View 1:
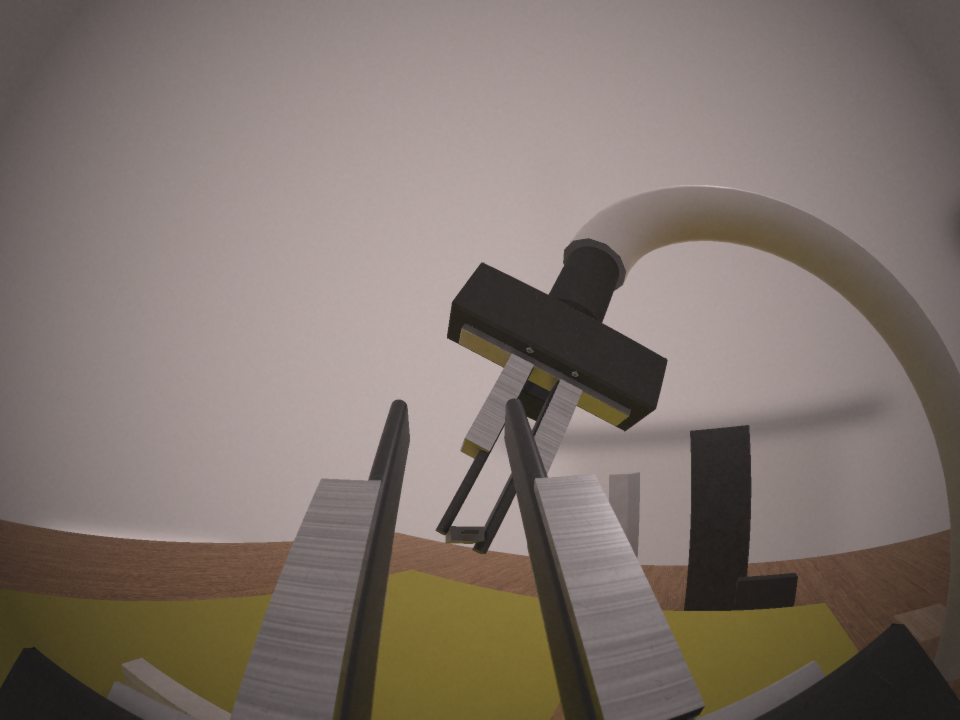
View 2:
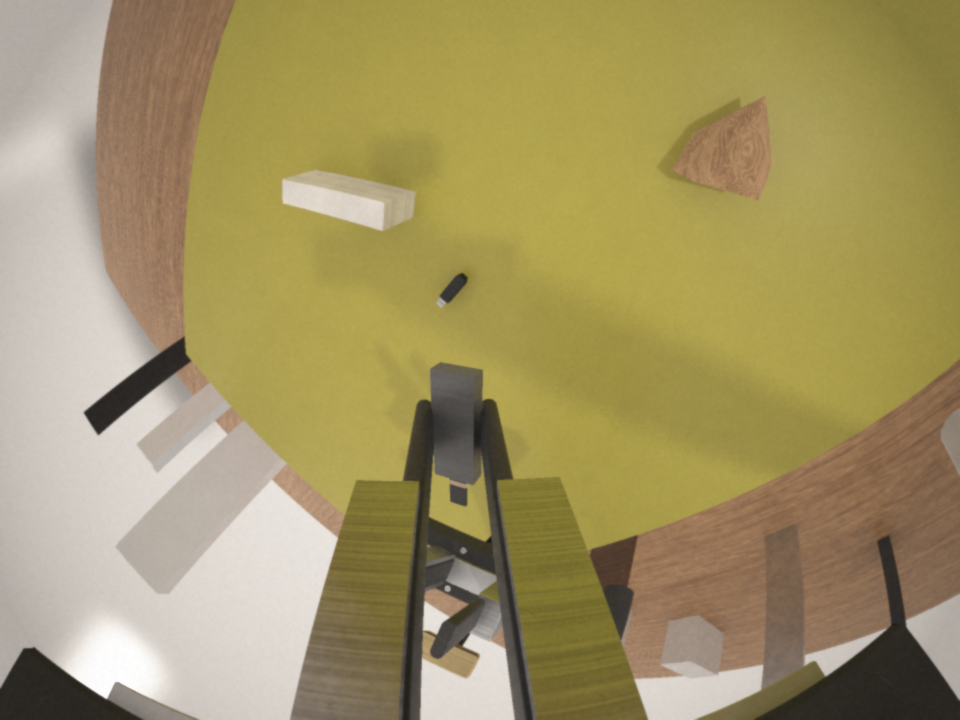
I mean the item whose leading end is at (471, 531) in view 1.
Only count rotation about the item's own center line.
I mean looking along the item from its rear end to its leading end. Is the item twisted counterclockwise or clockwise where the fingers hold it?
clockwise
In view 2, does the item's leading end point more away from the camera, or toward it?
away
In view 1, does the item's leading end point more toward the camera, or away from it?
toward
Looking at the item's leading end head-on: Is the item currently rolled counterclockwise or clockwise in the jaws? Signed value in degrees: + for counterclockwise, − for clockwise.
27
